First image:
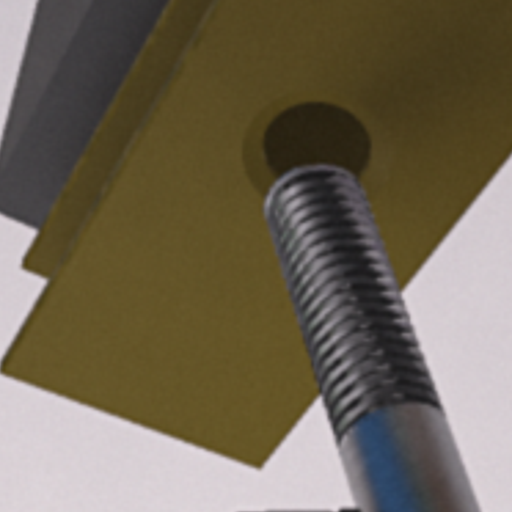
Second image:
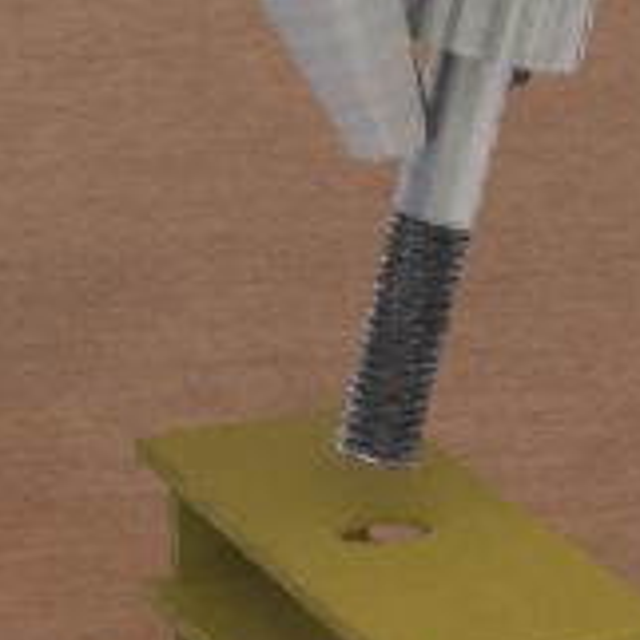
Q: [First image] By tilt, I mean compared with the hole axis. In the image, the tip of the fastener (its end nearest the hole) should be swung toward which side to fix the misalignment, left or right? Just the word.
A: right
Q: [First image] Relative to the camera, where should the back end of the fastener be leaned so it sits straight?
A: Toward the camera
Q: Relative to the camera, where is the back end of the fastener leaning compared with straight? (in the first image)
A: Away from the camera
